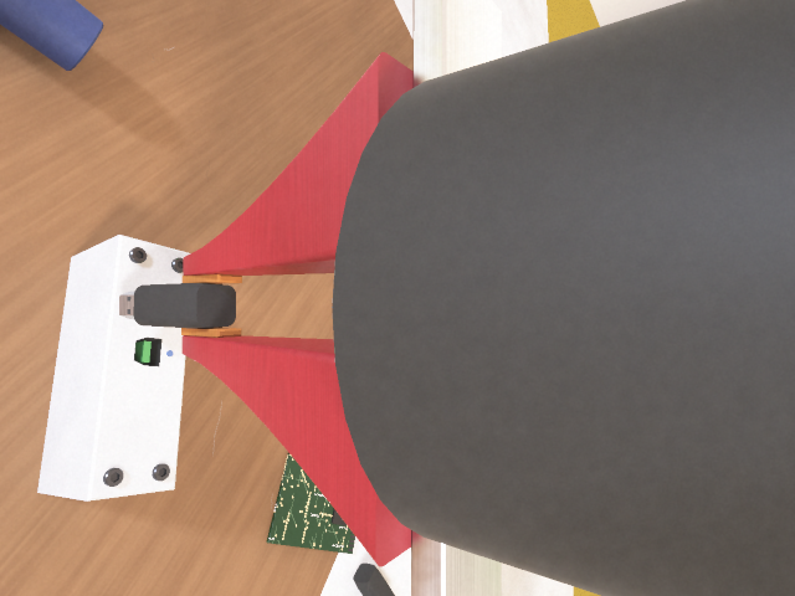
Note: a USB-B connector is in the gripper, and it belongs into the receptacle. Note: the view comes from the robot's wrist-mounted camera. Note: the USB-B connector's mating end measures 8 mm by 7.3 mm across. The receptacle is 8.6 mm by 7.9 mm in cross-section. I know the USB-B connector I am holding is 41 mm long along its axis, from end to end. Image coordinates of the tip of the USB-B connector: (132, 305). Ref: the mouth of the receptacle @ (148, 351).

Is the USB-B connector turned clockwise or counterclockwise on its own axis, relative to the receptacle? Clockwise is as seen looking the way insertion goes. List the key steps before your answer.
Across its tip, its midline runs from (132, 319) to (132, 291)
Matched to the receptacle, that would run from (129, 319) to (134, 291)
So it's rolled about 9° counterclockwise
=> Counterclockwise

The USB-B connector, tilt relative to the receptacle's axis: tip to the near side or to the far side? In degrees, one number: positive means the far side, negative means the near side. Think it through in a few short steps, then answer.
Tip at (132, 305)
30 mm back along its center line: (191, 305)
If it were straight, that would be at (191, 287)
The difference has a component of 3.8 px to the near side
At about 3.64 px/mm, that's 3.8 / 3.64 = 1.0 mm
Its rear end leans asin(1.0 / 30) = 2° that way, so its tip points to the far side
=> 2

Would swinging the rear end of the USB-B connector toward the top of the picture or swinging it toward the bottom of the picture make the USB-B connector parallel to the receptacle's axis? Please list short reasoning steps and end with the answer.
Tip at (132, 305)
30 mm back along its center line: (191, 305)
If it were straight, that would be at (191, 287)
The difference has a component of 17.6 px toward the bottom of the picture
At about 4.0 px/mm, that's 17.6 / 4.0 = 4.4 mm
Its rear end leans asin(4.4 / 30) = 8° that way, so its tip points toward the top of the picture
=> Up

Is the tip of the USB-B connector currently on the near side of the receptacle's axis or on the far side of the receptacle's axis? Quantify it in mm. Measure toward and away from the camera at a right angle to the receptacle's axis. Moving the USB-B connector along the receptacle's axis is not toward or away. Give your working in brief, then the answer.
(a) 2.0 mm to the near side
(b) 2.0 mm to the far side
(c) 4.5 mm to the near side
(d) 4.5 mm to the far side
Tip at (132, 305), receptacle at (148, 351)
Gap along the axis ≈ 6.9 mm
Pushed straight in, it lands at (120, 308)
Its miss has a component of 15.2 px to the near side
Scale that way ≈ 3.41 px/mm
Offset = 15.2 / 3.41 = 4.5 mm
=> c
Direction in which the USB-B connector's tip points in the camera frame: [-0.81, 0.01, 0.58]
